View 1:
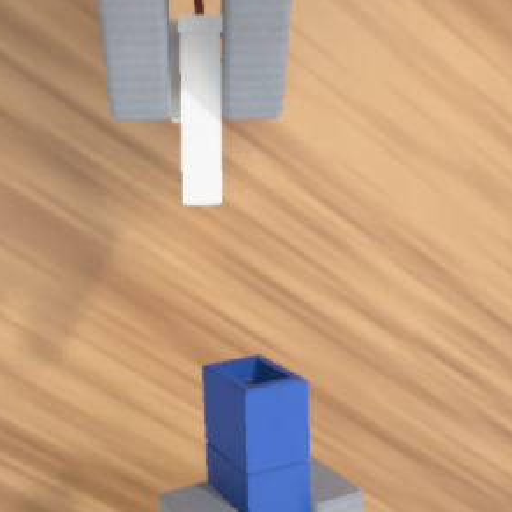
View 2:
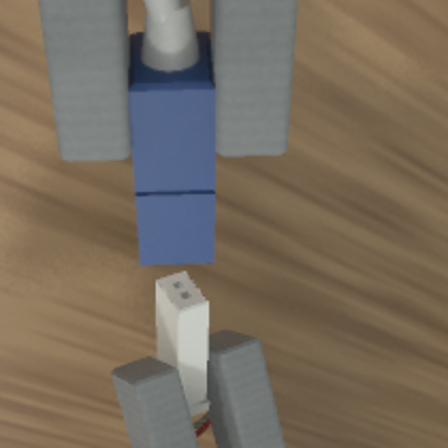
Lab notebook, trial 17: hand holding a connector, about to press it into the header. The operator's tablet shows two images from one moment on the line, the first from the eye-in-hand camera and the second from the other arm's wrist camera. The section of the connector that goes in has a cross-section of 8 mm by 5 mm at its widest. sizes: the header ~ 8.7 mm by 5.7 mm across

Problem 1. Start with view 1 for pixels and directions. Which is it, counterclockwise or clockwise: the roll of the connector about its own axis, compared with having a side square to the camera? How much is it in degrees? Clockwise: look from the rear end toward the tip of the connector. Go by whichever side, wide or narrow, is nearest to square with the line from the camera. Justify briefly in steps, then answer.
Across its tip, its midline runs from [183, 202] to [220, 201]
Square to the camera, that would run from [183, 202] to [220, 201]
So it's rolled about 0°
Answer: 0 degrees
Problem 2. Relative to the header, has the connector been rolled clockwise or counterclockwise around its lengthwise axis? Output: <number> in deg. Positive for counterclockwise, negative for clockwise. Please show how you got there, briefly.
Across its tip, its midline runs from [183, 202] to [220, 201]
Matched to the header, that would run from [185, 202] to [218, 200]
So it's rolled about 25° clockwise
Answer: -25
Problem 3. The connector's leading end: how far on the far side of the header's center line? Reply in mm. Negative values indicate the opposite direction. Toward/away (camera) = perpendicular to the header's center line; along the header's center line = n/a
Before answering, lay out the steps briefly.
View 1: tip at [202, 201], header at [253, 371]
View 2: tip at [181, 290], header at [176, 234]
Let g be the gap along the axis, d the offset away from view 1's camera, and s the offset to the right in view 1
s ≈ -5.9 mm
In view 1 it looks 22.9 mm out along the axis: 0.94 g + 0.33 d + 0.01 s = 22.9
In view 2 it looks 8.2 mm out along the axis: 0.77 g - 0.57 d + 0.28 s = 8.2
Solving: g = 20.7 mm, d = 10.7 mm
Answer: 10.7
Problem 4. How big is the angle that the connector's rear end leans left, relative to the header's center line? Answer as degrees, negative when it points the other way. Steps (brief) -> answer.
Tip at [202, 201]
20 mm back along its center line: [200, 49]
If it were straight, that would be at [196, 49]
The difference has a component of 4.1 px right
At about 7.67 px/mm, that's 4.1 / 7.67 = 0.5 mm
Its rear end leans asin(0.5 / 20) = 1° that way, so its tip points left
Answer: -1
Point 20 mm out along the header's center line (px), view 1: [248, 214]
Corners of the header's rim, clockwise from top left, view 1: [217, 365], [256, 358], [291, 377], [250, 385]
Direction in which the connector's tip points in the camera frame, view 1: [0.02, 0.98, 0.19]
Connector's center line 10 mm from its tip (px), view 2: [181, 337]
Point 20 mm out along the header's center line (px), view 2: [180, 347]
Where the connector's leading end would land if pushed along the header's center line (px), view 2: [178, 175]
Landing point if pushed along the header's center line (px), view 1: [207, 347]
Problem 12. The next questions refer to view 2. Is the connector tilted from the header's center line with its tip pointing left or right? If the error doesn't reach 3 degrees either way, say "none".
none
